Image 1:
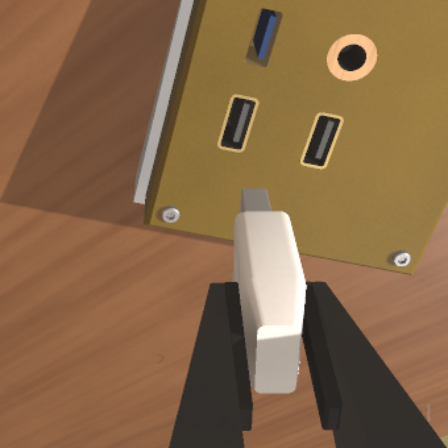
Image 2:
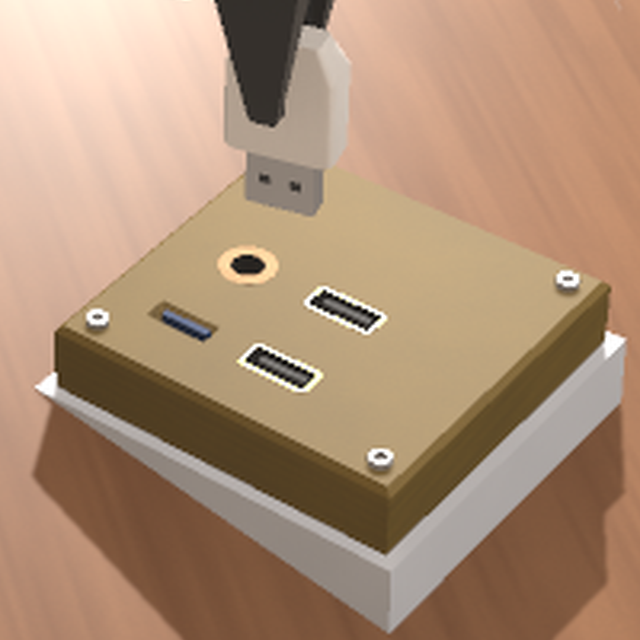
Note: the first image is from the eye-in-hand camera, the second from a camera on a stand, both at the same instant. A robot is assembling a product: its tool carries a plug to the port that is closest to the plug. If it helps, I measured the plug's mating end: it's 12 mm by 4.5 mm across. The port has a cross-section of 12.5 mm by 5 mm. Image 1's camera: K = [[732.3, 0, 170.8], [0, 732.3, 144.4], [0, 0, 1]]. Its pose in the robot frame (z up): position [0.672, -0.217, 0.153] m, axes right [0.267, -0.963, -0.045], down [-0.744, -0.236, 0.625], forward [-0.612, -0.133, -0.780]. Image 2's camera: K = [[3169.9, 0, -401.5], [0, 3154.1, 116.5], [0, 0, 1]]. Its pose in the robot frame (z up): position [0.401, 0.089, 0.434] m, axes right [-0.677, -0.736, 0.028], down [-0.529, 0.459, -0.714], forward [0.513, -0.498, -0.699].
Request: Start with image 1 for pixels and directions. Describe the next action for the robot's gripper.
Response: Roll the plug 14° clockwise, as seen from its tail end. Then push it straight in.
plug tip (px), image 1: (252, 217)
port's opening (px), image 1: (237, 123)
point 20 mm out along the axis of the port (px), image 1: (245, 168)
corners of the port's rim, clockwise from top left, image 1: (234, 96), (256, 101), (241, 150), (219, 145)
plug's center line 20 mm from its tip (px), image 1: (265, 289)
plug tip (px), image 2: (283, 201)
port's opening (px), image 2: (280, 368)
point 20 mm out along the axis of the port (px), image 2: (282, 280)
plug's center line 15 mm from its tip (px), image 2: (285, 130)
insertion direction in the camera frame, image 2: [0.11, 0.80, 0.59]
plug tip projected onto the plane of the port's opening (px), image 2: (279, 368)
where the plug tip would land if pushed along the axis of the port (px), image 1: (236, 123)
